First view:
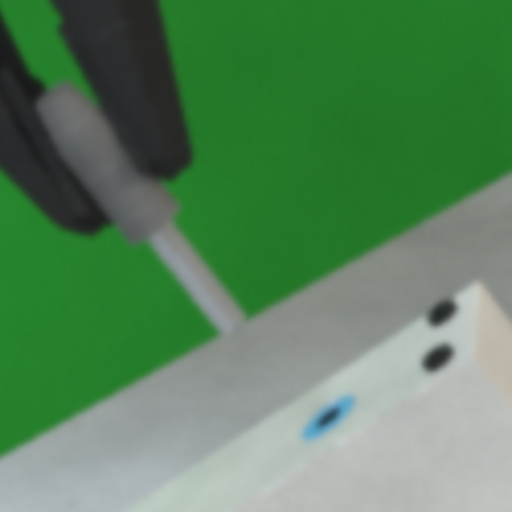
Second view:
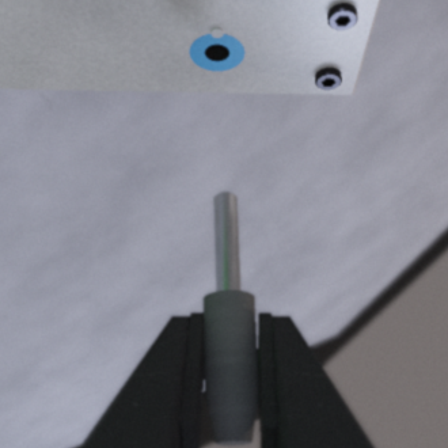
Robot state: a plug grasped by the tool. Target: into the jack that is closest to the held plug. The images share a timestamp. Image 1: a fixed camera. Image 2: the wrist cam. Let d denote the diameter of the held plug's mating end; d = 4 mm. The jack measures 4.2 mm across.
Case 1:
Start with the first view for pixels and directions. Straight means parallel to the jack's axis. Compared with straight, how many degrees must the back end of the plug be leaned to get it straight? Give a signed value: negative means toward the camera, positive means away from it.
+4°

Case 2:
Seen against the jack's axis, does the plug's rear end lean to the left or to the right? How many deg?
right, 1°

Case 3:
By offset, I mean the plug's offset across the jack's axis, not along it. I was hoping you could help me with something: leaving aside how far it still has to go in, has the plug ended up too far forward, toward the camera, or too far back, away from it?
forward

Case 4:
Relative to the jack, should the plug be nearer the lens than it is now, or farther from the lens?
Farther
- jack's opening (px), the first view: (328, 417)
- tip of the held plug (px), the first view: (235, 327)
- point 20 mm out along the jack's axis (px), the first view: (240, 308)
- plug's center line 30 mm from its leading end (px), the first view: (98, 153)
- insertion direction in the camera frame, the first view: [0.61, 0.75, 0.25]
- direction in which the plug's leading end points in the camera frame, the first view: [0.59, 0.74, 0.32]
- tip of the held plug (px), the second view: (225, 195)
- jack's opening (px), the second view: (217, 52)
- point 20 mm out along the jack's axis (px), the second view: (216, 153)
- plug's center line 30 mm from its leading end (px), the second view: (231, 375)
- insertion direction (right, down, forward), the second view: [-0.01, -0.89, 0.45]
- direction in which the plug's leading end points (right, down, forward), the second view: [-0.04, -0.92, 0.40]
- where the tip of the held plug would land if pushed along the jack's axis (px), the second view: (225, 92)
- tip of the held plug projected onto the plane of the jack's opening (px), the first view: (331, 446)

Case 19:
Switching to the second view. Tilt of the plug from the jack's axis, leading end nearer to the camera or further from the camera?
nearer
